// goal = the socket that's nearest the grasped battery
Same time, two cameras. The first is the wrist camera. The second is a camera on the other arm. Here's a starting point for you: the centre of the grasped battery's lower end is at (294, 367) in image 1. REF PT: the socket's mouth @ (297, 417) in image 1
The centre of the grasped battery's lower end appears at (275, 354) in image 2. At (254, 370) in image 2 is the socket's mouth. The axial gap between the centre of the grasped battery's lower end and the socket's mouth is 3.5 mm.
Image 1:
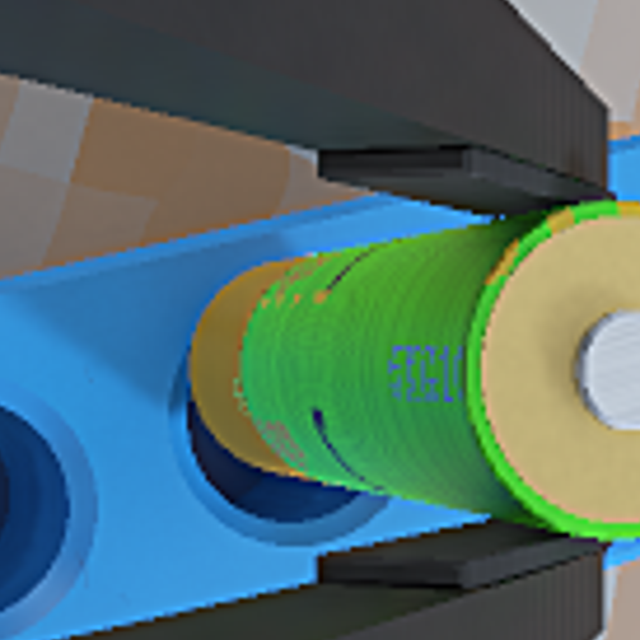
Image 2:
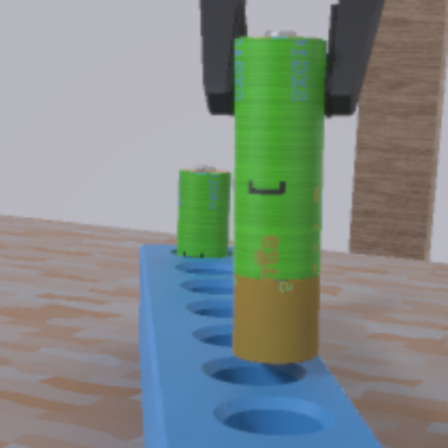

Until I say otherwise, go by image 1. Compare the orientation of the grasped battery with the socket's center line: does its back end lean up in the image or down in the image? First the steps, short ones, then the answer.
Leading end at (294, 367)
50 mm back along its center line: (517, 369)
If it were straight, that would be at (527, 340)
The difference has a component of 27.7 px down in the image
At about 16.39 px/mm, that's 27.7 / 16.39 = 1.7 mm
Its back end leans asin(1.7 / 50) = 2° that way, so its leading end points up in the image
=> Down

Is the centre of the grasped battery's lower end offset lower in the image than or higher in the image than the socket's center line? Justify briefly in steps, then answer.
Leading end at (294, 367), socket at (297, 417)
Gap along the axis ≈ 3.5 mm
Pushed straight in, it lands at (282, 368)
Its miss has a component of 49.8 px up in the image
Scale that way ≈ 11.43 px/mm
Offset = 49.8 / 11.43 = 4.4 mm
=> Higher
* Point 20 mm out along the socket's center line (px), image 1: (371, 415)
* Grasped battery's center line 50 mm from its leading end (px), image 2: (279, 115)
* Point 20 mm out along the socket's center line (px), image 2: (258, 278)
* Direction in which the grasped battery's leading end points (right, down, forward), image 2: [-0.01, 0.97, 0.23]
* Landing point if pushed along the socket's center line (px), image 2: (274, 370)

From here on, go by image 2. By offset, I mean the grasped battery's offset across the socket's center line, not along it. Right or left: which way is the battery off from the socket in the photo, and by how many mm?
Right, 4.4 mm

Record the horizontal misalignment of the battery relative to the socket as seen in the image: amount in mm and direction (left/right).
4.4 mm right

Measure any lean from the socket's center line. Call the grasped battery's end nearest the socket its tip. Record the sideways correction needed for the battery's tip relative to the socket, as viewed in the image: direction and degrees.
Left, 2°

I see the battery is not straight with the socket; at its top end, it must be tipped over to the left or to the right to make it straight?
It must be tipped to the right.
